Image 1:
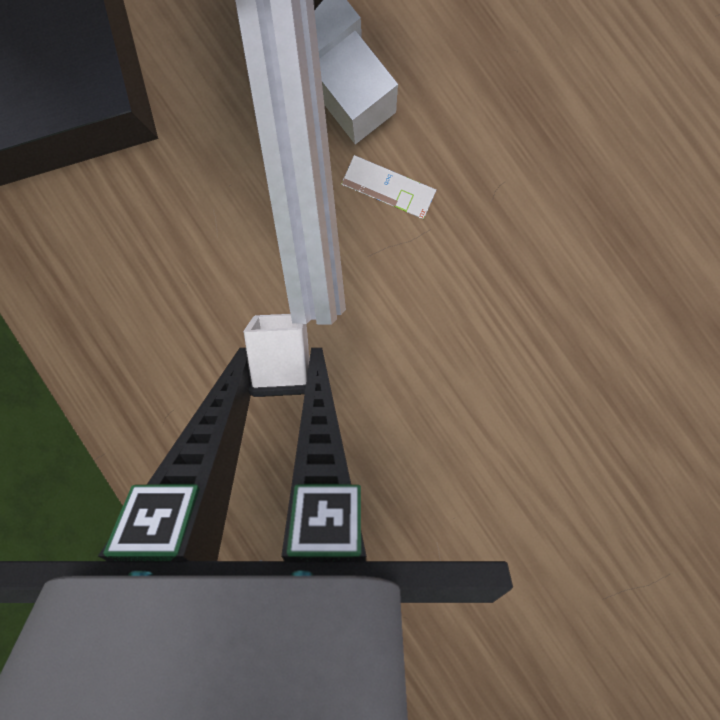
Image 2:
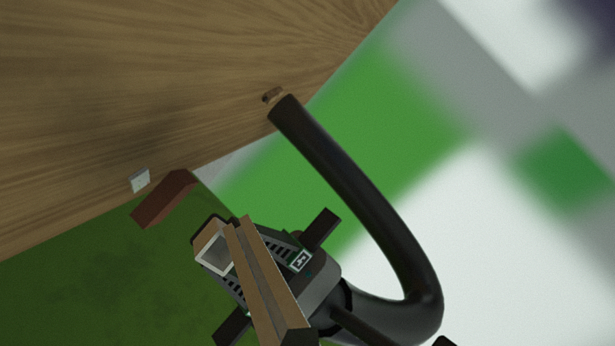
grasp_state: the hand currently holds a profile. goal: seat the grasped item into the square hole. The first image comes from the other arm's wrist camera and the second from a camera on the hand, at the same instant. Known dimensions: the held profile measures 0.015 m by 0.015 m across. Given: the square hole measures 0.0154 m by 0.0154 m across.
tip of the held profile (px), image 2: (241, 231)
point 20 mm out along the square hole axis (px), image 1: (269, 266)
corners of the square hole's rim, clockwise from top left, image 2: (219, 234), (241, 249), (223, 272), (200, 257)
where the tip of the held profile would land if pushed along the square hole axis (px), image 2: (240, 230)
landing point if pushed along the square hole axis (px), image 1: (320, 319)
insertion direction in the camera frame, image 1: [0.03, 0.92, 0.40]
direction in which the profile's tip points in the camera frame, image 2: [-0.38, -0.28, 0.88]
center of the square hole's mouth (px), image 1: (276, 322)
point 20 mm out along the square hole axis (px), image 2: (227, 272)
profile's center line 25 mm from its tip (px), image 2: (251, 255)
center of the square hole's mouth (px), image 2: (221, 253)
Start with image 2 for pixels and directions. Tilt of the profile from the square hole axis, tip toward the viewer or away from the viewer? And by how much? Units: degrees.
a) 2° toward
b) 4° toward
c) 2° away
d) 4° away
b
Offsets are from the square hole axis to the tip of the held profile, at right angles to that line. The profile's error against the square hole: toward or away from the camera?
Toward
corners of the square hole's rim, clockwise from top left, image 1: (258, 316), (299, 315), (295, 327), (250, 329)
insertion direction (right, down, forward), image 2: [-0.39, -0.20, 0.90]
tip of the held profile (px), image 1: (319, 316)
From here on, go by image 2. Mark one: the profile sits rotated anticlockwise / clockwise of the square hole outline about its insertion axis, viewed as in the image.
clockwise
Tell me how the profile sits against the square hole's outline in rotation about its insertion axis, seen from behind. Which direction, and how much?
Clockwise, 21 degrees
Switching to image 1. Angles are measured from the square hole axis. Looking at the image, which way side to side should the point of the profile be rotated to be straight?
Left
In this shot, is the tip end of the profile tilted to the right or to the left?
It's tilted to the right.
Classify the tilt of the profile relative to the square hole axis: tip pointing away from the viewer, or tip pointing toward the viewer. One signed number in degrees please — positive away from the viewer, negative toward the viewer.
3
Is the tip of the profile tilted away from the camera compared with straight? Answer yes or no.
yes
